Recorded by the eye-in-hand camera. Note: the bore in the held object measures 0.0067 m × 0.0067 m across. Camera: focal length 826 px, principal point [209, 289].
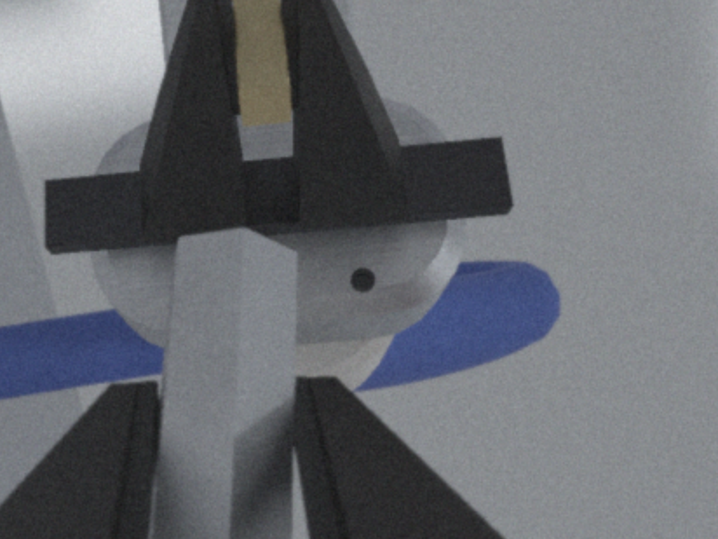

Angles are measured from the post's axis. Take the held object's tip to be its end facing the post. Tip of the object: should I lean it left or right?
Left.

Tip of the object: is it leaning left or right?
Right.

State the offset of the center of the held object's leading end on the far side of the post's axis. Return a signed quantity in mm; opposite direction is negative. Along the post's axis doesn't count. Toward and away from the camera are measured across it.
-1.7

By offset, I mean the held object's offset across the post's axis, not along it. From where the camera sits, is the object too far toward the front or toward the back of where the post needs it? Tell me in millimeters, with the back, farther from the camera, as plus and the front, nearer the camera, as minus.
-1.7 mm

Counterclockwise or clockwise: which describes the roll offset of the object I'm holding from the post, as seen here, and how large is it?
Clockwise, 15°.

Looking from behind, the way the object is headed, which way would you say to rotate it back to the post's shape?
Counterclockwise.

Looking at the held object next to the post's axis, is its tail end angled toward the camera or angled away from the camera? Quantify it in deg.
8° away

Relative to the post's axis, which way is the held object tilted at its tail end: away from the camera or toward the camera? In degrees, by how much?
8° away

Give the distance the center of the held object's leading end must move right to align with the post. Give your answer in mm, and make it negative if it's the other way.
5.0

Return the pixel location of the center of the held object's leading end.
[232, 258]

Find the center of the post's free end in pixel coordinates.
[265, 106]

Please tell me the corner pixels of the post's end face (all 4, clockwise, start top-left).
[238, 89], [289, 84], [291, 122], [242, 126]

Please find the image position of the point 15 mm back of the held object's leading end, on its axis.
[225, 390]

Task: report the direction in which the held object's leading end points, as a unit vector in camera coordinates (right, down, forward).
[0.06, -0.90, 0.44]

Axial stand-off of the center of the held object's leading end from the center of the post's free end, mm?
24.8 mm

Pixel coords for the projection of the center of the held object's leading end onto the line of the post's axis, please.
[279, 264]

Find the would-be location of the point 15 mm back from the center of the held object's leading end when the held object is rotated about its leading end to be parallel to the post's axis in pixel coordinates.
[238, 381]

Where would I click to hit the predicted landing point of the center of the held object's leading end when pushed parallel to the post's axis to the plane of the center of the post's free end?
[225, 99]
